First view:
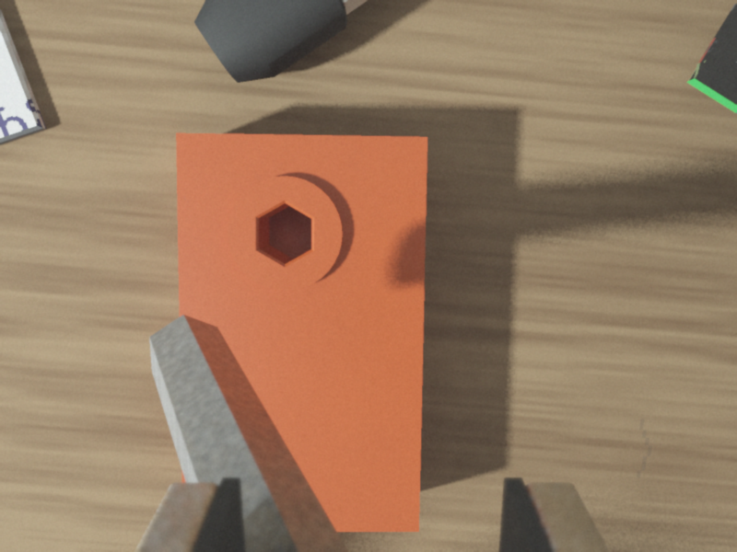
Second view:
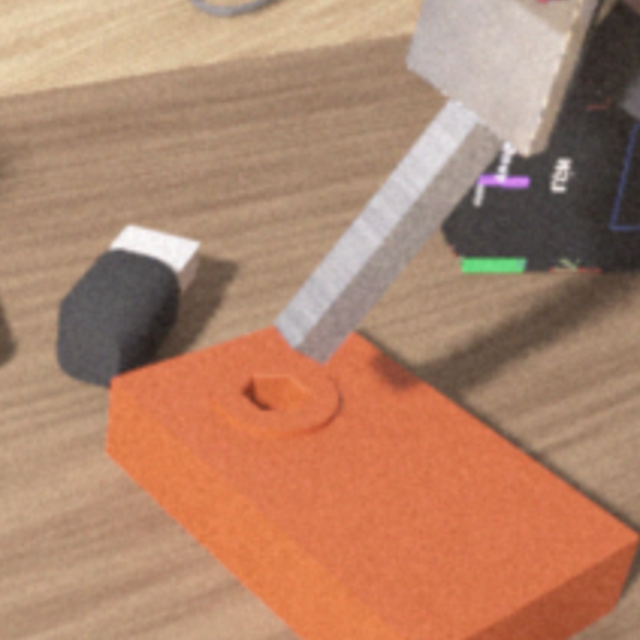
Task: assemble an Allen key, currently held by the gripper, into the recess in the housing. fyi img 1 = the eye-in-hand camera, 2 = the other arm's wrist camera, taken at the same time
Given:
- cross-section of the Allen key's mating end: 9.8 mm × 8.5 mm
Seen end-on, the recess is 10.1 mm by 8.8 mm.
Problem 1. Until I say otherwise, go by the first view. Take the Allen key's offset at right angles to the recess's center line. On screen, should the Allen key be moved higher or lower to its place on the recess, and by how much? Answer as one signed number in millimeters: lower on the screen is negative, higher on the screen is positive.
+14.1 mm
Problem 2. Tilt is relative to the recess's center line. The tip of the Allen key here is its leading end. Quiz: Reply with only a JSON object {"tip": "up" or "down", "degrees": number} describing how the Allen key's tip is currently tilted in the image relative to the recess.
{"tip": "up", "degrees": 14}
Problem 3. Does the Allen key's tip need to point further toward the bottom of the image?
Yes
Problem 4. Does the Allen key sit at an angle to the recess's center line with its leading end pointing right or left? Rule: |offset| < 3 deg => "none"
Left
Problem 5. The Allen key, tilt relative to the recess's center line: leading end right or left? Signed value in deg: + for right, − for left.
-26
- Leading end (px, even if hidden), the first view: (184, 346)
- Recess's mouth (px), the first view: (284, 233)
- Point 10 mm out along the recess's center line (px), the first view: (275, 236)
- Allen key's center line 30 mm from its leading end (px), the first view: (248, 493)
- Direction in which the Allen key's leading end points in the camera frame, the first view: [-0.46, -0.32, 0.83]
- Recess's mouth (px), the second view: (275, 392)
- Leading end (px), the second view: (300, 342)
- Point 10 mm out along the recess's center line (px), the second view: (283, 335)
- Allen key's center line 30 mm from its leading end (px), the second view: (444, 163)
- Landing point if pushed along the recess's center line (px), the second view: (281, 465)
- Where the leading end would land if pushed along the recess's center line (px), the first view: (221, 318)
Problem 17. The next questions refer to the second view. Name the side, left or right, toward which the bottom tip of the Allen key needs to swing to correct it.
right
